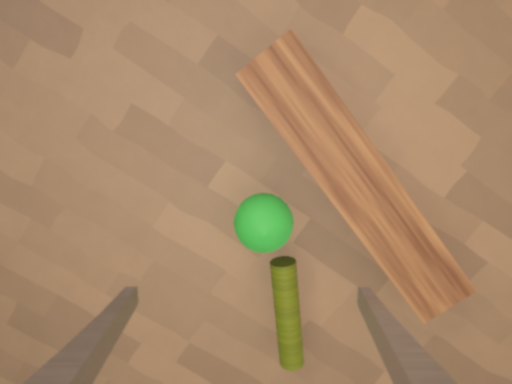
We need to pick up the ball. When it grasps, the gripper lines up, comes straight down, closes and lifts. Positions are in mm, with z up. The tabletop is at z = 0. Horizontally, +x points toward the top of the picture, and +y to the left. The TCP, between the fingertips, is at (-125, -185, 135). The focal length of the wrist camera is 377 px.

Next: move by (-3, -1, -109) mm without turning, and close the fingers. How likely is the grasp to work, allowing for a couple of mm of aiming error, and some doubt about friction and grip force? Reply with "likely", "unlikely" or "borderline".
borderline

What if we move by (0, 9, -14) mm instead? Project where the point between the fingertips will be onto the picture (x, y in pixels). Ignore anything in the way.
(225, 275)
